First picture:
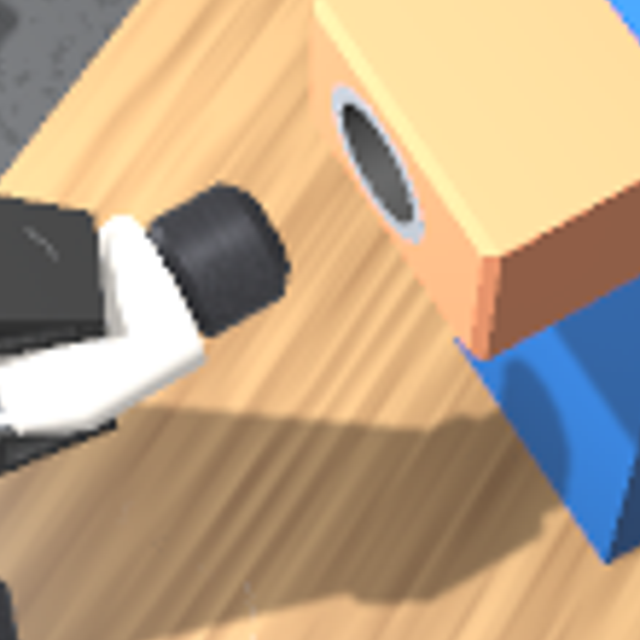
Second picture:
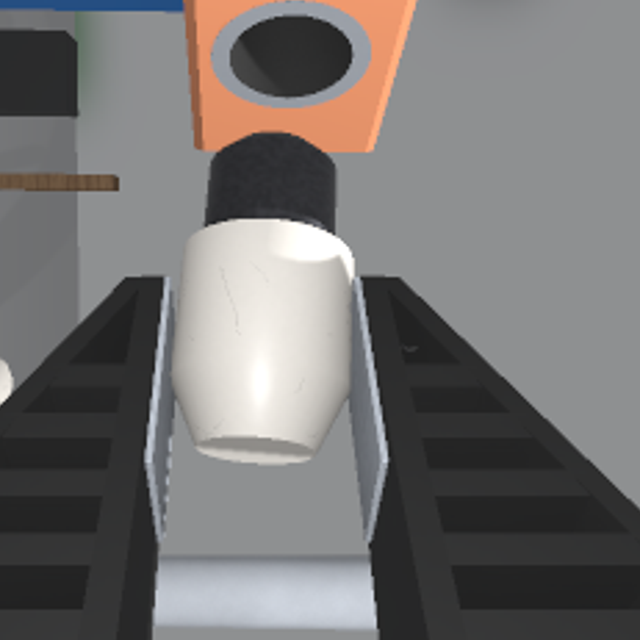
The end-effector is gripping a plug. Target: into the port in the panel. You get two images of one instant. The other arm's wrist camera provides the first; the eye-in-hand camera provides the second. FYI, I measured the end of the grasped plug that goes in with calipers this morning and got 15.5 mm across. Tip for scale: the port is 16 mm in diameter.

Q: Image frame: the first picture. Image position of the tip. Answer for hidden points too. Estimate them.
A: [267, 230]

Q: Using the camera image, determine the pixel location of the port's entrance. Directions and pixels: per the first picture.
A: [377, 163]

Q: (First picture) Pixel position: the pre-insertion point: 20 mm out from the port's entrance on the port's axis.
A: [231, 241]

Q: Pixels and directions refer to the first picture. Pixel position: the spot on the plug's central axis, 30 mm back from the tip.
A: [43, 357]

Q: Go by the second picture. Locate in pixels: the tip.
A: [274, 157]

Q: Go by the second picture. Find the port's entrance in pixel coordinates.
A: [290, 59]

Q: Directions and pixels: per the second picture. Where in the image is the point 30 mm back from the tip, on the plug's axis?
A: [259, 392]

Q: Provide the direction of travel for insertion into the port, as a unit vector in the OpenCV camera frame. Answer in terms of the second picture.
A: [0.00, -0.92, 0.39]

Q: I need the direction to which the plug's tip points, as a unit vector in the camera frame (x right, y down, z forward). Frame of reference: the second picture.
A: [0.07, -0.92, 0.39]

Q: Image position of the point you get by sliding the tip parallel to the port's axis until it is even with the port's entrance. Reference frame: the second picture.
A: [272, 58]

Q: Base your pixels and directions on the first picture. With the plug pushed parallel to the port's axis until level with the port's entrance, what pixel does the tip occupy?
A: [376, 172]

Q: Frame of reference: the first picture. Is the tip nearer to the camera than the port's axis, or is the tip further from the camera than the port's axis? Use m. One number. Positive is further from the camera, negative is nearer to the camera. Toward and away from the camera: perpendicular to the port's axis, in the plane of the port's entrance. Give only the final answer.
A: 0.0022

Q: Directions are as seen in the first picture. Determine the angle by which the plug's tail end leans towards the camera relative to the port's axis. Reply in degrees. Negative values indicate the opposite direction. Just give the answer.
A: -3

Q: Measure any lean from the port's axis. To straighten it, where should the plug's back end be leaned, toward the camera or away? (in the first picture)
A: It should be leaned toward the camera.

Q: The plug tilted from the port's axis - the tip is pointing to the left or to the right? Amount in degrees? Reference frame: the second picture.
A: Right, 4°
